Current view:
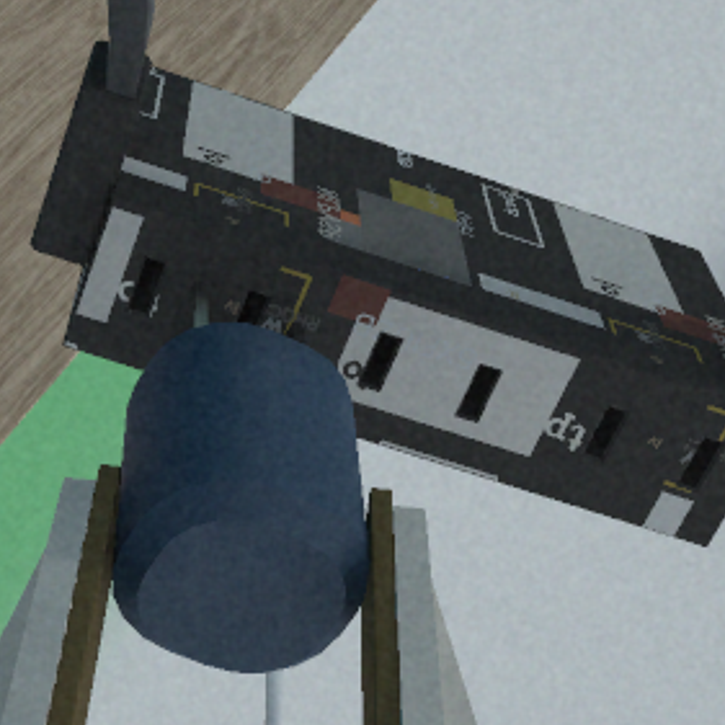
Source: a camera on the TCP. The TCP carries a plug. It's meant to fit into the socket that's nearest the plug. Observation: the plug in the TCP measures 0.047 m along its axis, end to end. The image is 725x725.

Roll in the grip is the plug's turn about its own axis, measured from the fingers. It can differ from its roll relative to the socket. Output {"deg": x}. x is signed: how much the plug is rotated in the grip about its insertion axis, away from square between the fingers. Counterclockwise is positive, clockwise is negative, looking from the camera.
{"deg": -24.2}
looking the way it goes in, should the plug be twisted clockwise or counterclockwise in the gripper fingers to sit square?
counterclockwise
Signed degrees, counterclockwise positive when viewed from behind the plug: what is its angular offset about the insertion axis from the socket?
-8.6
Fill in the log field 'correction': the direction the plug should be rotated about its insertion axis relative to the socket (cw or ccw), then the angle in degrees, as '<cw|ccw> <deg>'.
ccw 8.6
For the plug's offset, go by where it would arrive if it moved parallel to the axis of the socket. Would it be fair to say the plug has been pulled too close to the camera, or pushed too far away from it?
pushed
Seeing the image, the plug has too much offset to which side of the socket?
The right
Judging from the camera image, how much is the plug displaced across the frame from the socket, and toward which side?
4.9 mm toward the right
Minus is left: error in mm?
4.9 mm
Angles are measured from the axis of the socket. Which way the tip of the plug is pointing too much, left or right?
It points too much to the left.
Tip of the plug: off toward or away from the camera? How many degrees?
Toward, 4.1°
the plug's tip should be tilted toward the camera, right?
no
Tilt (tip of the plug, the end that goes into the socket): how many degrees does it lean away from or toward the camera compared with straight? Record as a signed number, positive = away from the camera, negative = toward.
-4.1°
